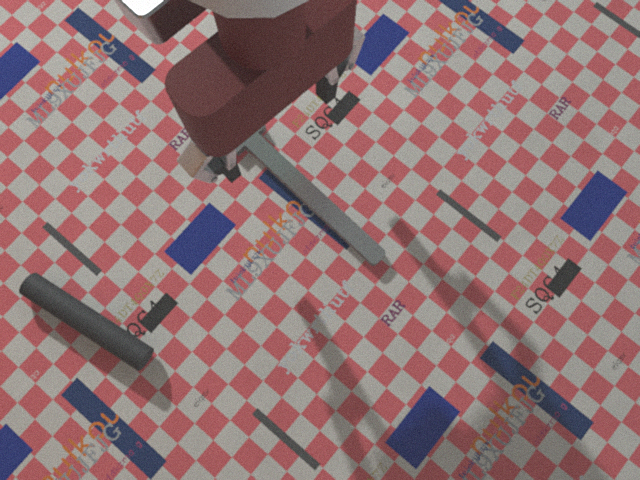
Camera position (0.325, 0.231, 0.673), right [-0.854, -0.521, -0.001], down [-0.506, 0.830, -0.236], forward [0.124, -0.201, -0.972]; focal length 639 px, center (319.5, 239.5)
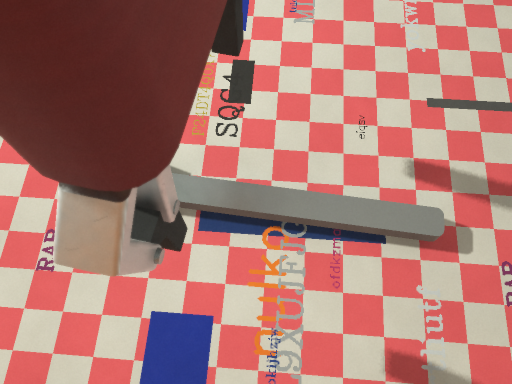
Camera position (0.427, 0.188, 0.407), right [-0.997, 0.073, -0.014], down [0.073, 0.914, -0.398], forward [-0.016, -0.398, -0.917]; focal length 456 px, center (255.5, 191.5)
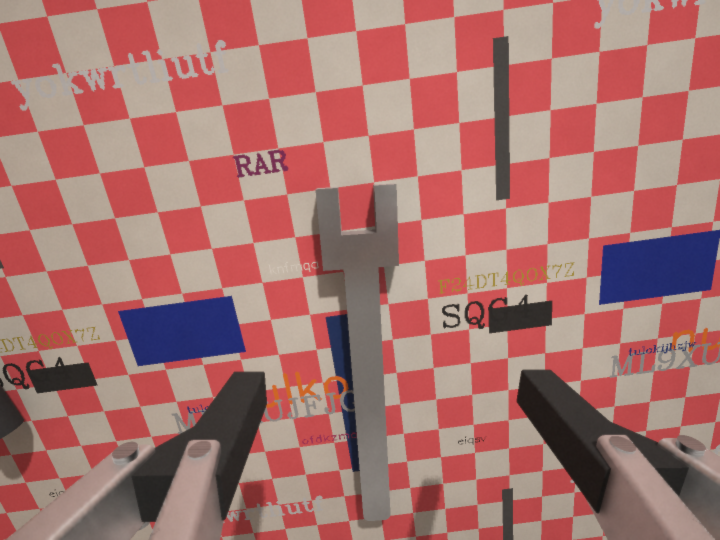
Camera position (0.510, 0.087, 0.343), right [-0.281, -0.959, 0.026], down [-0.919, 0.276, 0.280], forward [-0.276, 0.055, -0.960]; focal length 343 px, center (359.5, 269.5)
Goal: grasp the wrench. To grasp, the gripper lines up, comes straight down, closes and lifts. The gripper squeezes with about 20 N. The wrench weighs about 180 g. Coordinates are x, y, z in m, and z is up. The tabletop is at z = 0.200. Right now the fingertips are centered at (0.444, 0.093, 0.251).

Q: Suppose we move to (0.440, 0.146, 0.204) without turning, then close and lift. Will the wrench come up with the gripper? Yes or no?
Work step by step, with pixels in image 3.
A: Open fingertips: (183, 362) and (357, 361)
Their height above the table: 0.004 m
Way in: a finger hits the wrench at (379, 353).
Answer: No
